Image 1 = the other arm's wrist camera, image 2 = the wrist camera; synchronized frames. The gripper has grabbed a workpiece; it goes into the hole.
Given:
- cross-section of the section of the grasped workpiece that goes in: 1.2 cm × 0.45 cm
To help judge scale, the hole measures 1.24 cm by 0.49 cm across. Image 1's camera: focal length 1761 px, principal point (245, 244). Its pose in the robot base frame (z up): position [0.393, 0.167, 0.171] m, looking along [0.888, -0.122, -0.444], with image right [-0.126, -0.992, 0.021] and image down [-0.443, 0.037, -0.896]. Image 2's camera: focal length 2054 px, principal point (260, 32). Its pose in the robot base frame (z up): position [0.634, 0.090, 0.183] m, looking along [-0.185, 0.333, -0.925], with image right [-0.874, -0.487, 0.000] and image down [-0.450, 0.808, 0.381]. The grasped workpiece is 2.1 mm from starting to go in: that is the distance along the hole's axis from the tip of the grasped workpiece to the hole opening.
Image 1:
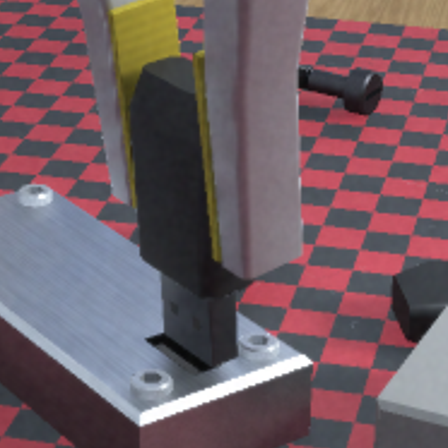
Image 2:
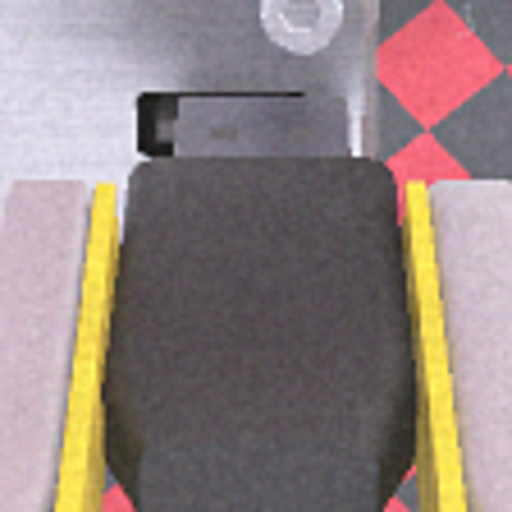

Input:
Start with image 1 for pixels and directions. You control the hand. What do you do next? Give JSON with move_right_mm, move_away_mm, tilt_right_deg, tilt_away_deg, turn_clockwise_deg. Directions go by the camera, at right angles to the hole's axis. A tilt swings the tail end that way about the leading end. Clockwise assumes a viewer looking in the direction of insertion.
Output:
{"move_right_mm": -2.6, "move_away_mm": 1.8, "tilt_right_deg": 3, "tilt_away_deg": 2, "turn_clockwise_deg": 0}
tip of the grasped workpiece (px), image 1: (200, 345)
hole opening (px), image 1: (182, 352)
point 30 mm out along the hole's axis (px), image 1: (183, 156)
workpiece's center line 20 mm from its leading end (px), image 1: (193, 218)
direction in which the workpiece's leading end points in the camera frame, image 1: [0.03, 0.88, 0.47]
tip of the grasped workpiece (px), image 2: (263, 123)
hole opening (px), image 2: (222, 124)
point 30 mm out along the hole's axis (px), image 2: (213, 341)
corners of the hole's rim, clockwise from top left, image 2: (135, 93), (308, 92), (308, 154), (137, 155)
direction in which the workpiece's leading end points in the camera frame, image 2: [0.01, -0.44, 0.90]
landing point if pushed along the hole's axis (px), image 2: (263, 111)
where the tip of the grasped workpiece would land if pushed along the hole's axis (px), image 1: (200, 358)
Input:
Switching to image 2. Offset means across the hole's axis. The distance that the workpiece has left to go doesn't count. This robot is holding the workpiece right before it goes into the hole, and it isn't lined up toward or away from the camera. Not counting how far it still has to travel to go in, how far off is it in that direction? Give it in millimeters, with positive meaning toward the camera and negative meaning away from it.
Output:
+1 mm
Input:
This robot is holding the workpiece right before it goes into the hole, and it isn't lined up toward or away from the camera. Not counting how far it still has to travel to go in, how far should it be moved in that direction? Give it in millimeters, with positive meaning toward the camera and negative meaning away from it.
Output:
-1 mm
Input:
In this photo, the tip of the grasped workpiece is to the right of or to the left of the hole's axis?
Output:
right
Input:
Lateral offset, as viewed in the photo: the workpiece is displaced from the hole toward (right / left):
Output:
Right
